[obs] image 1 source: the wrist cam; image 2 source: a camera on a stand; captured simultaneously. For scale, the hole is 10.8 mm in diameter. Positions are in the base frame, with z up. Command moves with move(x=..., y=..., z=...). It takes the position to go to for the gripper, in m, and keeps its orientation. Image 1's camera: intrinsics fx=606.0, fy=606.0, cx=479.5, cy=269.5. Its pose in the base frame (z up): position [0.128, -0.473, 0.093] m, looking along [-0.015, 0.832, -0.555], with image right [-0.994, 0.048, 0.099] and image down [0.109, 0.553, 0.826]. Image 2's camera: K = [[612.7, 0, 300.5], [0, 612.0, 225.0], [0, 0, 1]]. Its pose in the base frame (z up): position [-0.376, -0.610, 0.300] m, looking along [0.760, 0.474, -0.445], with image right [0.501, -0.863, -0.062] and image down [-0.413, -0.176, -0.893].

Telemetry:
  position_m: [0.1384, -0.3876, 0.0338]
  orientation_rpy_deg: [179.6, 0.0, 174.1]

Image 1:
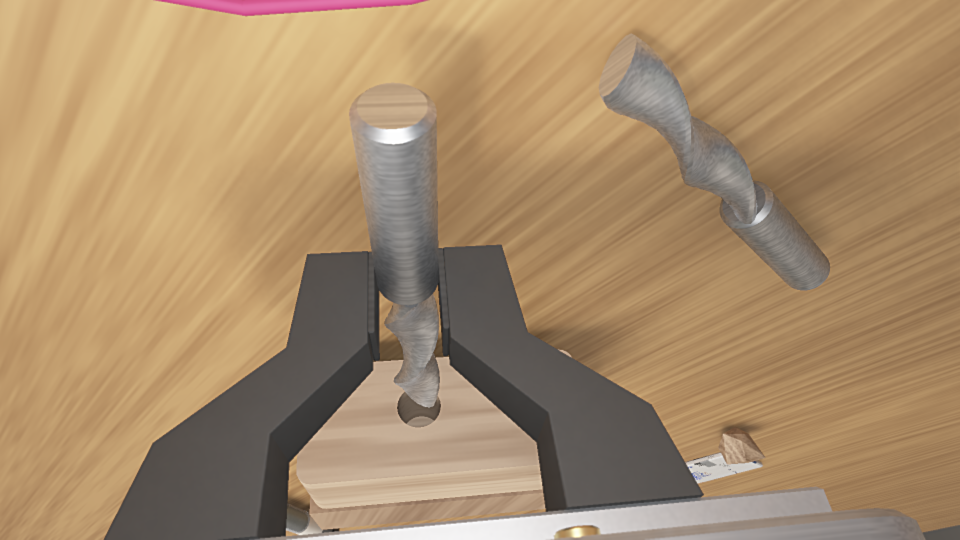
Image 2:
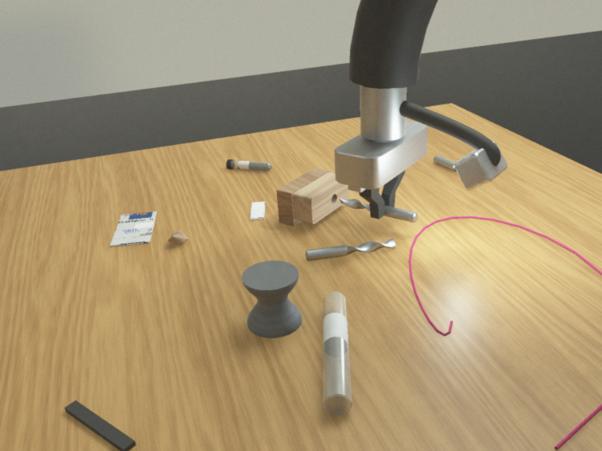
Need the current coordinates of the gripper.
[0.1384, -0.3876, 0.0338]
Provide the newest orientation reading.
[179.6, 0.0, 174.1]
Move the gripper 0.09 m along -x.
move(x=0.0484, y=-0.3876, z=0.0338)
